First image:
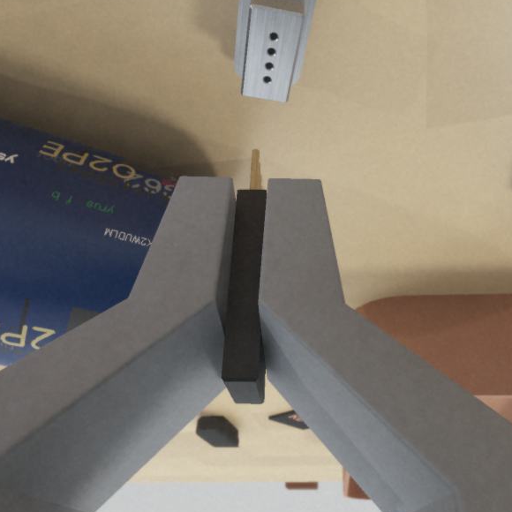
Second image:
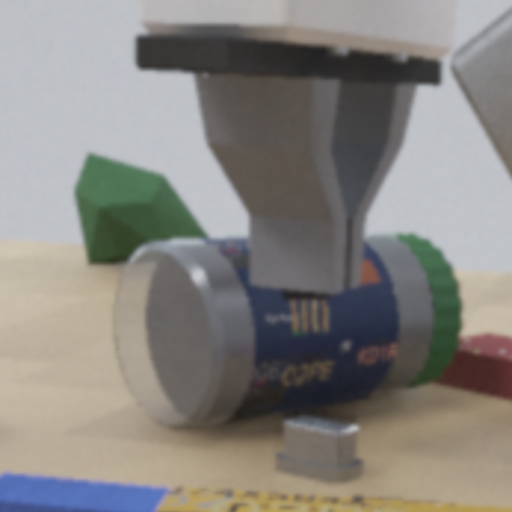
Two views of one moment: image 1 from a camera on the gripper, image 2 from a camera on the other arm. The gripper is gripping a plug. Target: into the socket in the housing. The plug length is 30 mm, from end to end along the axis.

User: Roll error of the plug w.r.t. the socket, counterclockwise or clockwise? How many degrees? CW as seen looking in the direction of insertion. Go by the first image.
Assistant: Counterclockwise, 10 degrees

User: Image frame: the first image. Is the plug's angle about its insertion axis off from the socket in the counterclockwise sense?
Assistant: Yes.

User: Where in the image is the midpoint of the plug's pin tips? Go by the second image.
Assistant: (310, 331)

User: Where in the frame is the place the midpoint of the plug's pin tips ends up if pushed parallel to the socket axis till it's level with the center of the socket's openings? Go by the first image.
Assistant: (266, 81)

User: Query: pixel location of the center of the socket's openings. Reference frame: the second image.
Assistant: (320, 423)

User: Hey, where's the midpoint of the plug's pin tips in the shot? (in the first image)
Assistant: (257, 170)

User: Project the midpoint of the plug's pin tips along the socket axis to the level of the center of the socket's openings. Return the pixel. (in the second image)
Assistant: (306, 421)

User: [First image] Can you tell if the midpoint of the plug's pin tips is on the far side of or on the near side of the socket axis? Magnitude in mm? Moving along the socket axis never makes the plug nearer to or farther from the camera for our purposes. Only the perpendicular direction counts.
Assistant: Far side, 4.0 mm

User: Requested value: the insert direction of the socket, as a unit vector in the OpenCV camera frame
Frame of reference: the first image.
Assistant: [0.02, -0.80, 0.60]

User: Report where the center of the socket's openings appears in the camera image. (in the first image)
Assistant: (270, 59)

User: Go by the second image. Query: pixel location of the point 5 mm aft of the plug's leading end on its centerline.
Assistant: (309, 309)

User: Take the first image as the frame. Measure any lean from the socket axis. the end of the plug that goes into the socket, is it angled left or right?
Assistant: left

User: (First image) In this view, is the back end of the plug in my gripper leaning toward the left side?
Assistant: No

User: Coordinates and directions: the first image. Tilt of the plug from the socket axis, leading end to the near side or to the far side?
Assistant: Near side

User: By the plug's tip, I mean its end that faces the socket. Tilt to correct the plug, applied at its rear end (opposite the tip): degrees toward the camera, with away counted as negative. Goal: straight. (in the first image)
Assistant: 6°

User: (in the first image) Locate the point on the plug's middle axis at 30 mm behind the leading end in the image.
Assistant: (245, 391)

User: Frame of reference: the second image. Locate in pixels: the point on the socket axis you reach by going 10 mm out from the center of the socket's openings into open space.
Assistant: (322, 382)

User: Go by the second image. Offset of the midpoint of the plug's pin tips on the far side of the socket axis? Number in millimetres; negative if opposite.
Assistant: +2.3

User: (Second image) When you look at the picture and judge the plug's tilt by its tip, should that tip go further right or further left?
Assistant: The tip should go further left.

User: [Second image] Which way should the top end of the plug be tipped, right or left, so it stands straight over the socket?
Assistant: It should be tipped right.
